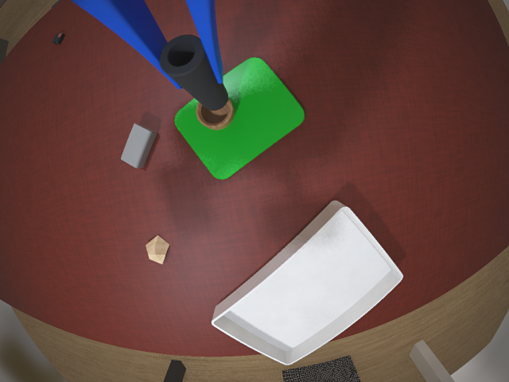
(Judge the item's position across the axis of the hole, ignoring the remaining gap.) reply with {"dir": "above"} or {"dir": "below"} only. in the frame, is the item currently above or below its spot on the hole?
{"dir": "above"}
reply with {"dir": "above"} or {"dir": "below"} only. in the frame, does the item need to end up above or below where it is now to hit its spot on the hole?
{"dir": "below"}
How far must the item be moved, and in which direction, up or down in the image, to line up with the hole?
10.0 mm down
